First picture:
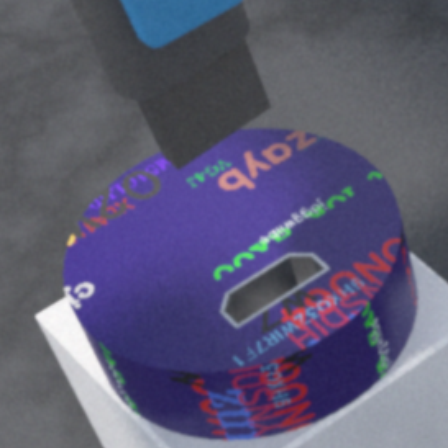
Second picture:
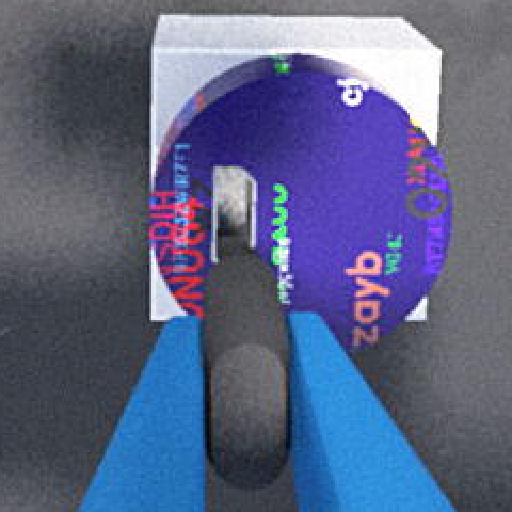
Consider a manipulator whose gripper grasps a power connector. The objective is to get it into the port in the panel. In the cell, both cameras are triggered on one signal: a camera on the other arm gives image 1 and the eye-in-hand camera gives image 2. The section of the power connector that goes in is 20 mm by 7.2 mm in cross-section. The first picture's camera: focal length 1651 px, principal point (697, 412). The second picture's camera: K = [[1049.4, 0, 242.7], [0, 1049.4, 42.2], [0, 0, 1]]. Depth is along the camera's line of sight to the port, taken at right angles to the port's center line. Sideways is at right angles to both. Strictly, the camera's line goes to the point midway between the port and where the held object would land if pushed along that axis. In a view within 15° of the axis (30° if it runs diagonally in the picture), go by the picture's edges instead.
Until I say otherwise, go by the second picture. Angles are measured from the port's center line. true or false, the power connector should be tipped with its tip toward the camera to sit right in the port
true

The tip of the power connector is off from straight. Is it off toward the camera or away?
away

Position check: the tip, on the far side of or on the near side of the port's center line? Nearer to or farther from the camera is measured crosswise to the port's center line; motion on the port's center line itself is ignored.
near side

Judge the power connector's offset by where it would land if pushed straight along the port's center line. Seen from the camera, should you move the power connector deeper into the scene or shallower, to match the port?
Deeper

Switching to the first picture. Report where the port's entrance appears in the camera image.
(270, 285)

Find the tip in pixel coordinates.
(213, 129)

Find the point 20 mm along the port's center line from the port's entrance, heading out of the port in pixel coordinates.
(245, 213)

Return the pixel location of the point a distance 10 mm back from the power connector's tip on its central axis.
(195, 87)

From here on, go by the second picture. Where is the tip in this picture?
(238, 290)

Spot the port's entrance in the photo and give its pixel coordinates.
(234, 214)

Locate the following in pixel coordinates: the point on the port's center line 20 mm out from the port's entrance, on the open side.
(237, 249)

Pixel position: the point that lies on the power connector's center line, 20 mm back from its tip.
(242, 335)

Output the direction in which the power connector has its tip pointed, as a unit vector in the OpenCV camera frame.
[-0.03, -0.12, 0.99]

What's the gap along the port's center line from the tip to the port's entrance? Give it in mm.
41.9 mm

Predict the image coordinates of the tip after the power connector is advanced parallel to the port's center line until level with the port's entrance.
(231, 210)

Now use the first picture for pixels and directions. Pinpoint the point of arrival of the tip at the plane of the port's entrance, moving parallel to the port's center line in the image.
(269, 289)
